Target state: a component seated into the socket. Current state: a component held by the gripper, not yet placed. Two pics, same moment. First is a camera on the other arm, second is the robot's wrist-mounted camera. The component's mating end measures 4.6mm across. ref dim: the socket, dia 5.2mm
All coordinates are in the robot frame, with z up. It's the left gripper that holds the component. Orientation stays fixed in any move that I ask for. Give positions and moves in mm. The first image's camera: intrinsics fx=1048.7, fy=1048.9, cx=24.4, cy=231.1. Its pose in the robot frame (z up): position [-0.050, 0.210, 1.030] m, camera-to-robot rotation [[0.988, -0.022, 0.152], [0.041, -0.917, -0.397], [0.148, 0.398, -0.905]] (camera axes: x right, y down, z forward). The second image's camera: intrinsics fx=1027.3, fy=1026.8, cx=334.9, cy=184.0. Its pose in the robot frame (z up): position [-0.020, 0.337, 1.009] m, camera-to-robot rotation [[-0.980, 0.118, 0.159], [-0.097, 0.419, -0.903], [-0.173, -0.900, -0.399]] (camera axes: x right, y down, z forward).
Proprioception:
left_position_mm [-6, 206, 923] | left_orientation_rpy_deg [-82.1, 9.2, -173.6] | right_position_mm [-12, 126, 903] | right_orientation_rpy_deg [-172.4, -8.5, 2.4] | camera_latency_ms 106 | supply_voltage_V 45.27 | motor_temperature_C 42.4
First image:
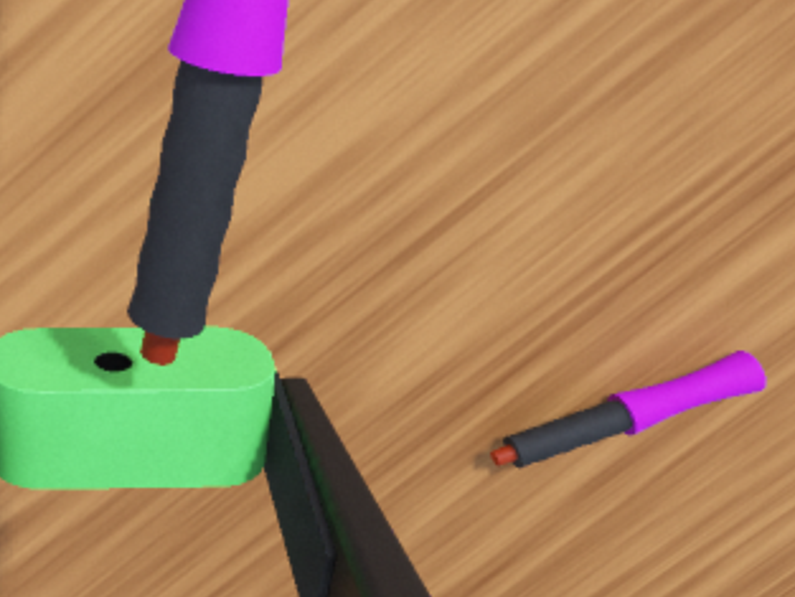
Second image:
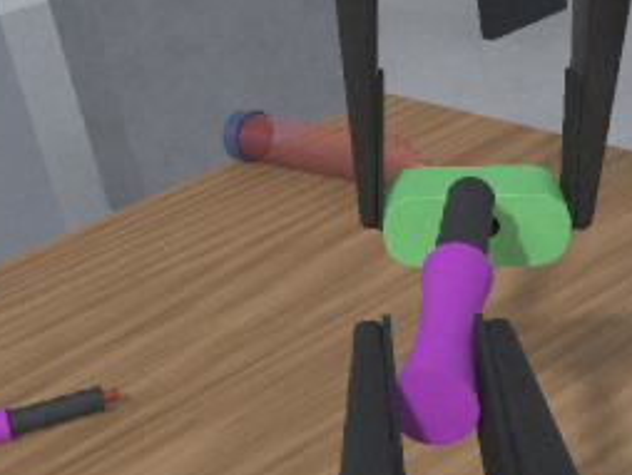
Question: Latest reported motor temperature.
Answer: 42.4 C
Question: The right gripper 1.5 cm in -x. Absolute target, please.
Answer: [-27, 126, 903]
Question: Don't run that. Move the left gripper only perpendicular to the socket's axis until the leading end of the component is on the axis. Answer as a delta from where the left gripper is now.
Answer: [-2, 0, -14]
